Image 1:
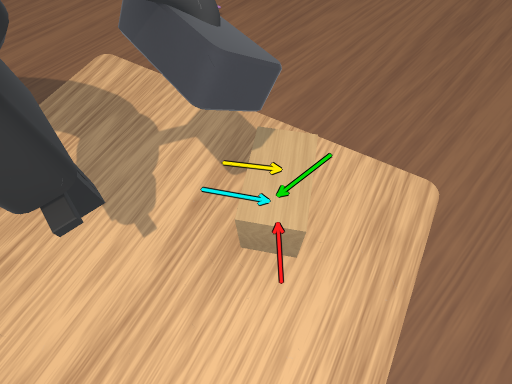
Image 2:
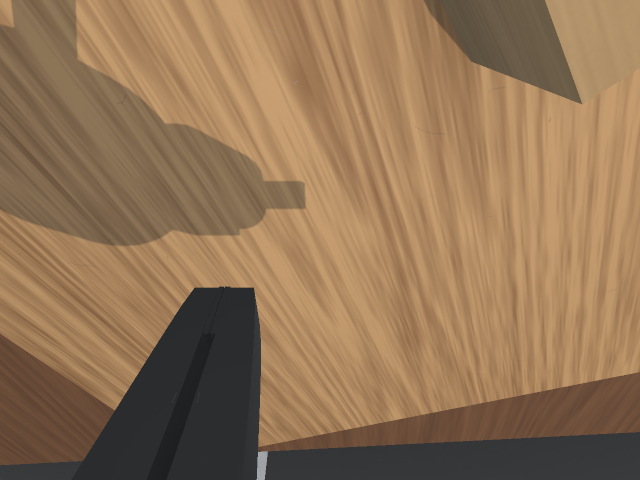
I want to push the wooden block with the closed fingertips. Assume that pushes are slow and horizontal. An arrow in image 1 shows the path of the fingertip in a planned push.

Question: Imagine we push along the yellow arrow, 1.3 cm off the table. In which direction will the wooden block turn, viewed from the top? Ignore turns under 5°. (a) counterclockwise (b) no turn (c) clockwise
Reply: c
